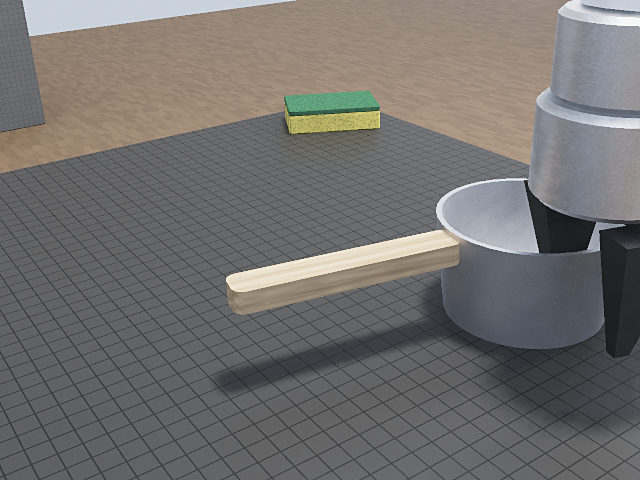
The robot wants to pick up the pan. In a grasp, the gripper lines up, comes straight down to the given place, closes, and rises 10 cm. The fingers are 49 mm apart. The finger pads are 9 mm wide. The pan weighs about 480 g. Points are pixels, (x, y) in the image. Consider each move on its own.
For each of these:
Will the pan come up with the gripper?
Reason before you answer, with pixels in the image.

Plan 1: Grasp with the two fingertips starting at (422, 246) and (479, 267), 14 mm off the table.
Way in: clear.
The fingers overlap it by 52 mm from their tips.
Width at the pads: 9 mm
Once gripped, the pads press on it head-on.
Weight: about 480 g
Center of mass: (512, 271), 51 mm horizontally from the middle of where it's gripped
The pads can hold that.
Answer: Yes

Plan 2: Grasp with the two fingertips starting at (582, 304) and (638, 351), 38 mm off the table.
Way in: a finger hits the pan at (579, 254).
Answer: No

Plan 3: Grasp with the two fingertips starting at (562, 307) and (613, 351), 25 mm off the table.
Way in: clear.
The fingers overlap it by 41 mm from their tips.
Width at the pads: 7 mm
Once gripped, the pads press on it head-on.
Weight: about 480 g
Center of mass: (512, 271), 54 mm horizontally from the middle of where it's gripped
The pads can hold that.
Answer: Yes
